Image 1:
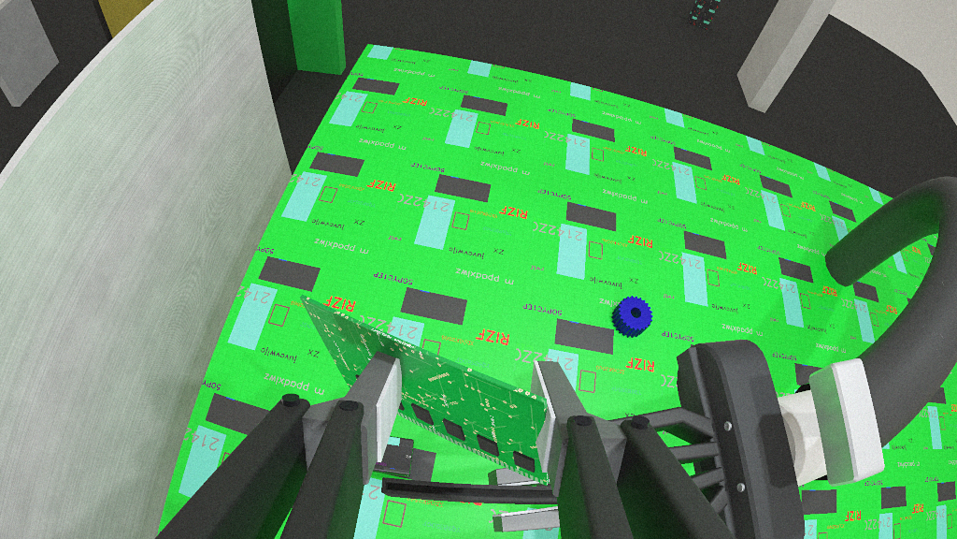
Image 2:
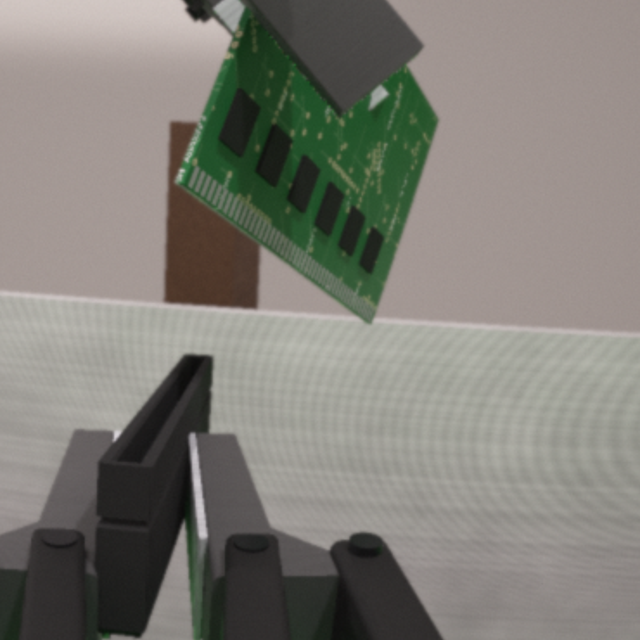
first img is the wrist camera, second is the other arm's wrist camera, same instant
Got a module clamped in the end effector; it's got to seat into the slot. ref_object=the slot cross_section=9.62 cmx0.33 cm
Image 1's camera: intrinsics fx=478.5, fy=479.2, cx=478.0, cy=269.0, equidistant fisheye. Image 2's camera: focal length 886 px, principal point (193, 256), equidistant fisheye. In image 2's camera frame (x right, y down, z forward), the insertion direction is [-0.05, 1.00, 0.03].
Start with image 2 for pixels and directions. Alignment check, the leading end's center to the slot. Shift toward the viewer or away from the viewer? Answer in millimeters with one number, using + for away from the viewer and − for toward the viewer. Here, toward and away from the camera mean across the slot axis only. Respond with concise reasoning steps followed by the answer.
Leading end at (295, 269), slot at (173, 392)
Gap along the axis ≈ 21.8 mm
Pushed straight in, it lands at (288, 376)
Its miss has a component of 23.1 px away from the viewer
Scale that way ≈ 0.9 px/mm
Offset = 23.1 / 0.9 = 25.7 mm
=> -25.7

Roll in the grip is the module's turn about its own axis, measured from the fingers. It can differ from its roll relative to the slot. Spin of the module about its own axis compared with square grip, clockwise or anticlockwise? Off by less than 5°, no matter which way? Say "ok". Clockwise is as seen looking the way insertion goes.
Clockwise

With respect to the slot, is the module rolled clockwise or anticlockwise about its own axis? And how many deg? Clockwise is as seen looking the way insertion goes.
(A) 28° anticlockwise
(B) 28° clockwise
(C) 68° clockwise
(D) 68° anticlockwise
B

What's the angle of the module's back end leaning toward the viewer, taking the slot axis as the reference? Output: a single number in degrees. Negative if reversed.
-11

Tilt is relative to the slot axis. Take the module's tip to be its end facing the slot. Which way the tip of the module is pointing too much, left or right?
It points too much to the left.

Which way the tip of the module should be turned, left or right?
It should be turned to the right.

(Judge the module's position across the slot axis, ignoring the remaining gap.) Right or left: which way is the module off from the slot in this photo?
It's off to the right.

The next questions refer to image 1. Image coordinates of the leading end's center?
(438, 433)

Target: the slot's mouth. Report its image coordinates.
(499, 492)

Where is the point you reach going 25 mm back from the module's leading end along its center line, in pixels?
(424, 399)

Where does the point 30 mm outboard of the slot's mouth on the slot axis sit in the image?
(506, 486)

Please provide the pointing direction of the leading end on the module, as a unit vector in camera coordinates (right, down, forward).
[0.13, 0.74, 0.66]

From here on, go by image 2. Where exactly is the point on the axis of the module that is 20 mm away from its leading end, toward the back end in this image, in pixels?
(327, 180)

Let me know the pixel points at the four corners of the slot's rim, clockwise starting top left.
(191, 355), (205, 356), (141, 460), (115, 458)

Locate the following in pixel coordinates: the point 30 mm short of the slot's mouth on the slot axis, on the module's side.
(182, 222)

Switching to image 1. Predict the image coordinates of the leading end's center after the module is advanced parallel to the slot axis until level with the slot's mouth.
(439, 443)
